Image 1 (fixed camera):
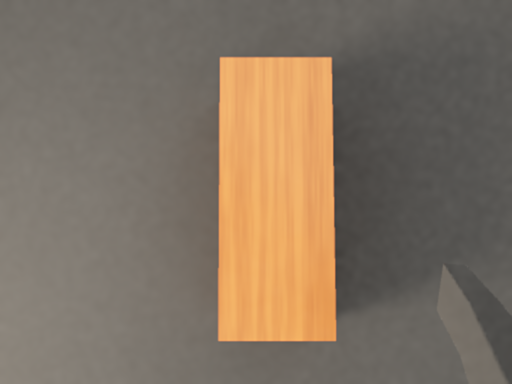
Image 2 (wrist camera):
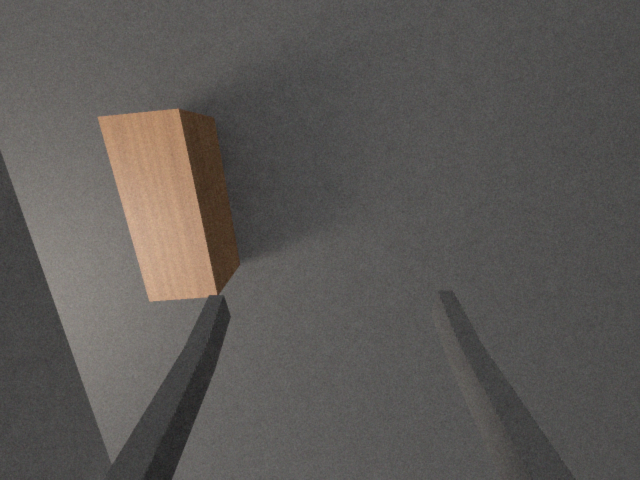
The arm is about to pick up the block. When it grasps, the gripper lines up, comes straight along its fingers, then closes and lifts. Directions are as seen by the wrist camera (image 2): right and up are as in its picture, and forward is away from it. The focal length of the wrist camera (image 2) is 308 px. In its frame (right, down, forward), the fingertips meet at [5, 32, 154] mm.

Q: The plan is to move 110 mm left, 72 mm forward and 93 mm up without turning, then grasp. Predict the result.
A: It's held firmly, and lifts cleanly.

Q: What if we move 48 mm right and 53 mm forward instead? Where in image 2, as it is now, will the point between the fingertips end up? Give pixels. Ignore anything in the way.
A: [398, 287]

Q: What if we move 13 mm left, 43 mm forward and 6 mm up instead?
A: [307, 280]

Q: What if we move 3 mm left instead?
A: [324, 304]
